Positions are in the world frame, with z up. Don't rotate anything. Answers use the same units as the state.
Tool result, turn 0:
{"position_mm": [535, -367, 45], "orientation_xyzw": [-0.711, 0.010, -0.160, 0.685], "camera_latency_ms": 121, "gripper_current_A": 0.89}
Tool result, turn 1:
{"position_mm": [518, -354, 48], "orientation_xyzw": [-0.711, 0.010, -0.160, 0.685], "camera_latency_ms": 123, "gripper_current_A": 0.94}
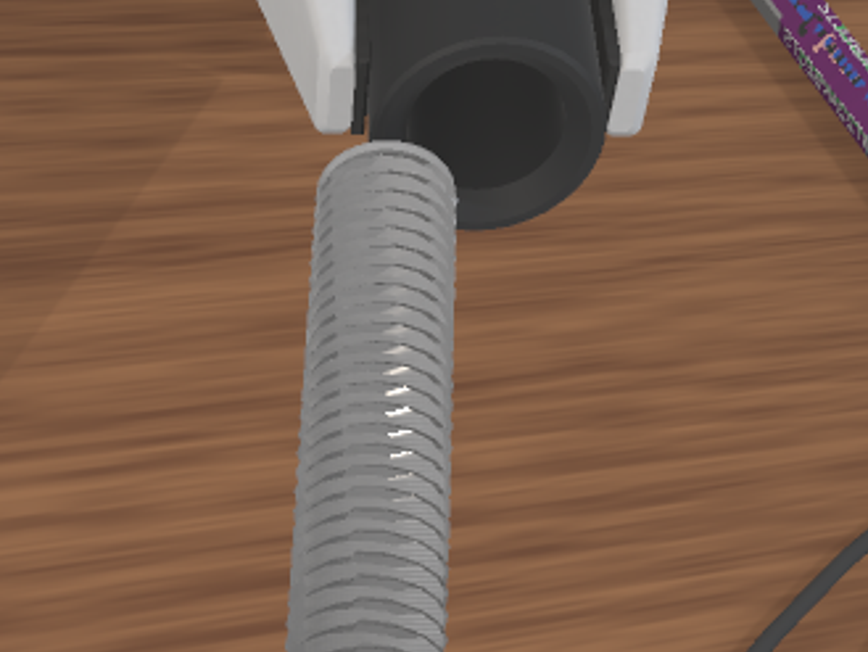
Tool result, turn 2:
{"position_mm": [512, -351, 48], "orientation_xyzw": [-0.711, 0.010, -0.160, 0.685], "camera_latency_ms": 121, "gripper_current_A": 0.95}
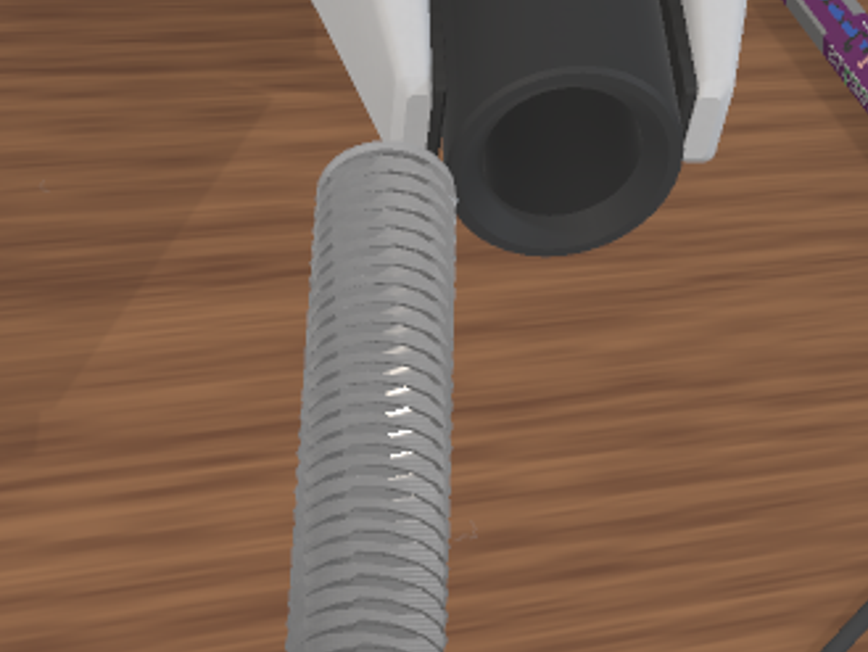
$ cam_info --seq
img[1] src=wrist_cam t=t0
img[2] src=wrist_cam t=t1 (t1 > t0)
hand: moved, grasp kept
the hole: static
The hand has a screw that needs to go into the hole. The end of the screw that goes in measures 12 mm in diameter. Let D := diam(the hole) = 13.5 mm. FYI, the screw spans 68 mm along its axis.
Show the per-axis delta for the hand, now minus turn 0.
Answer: [-23, 16, 3]
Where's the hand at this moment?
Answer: [512, -351, 48]
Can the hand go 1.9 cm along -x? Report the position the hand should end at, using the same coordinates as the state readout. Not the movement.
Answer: [493, -351, 48]
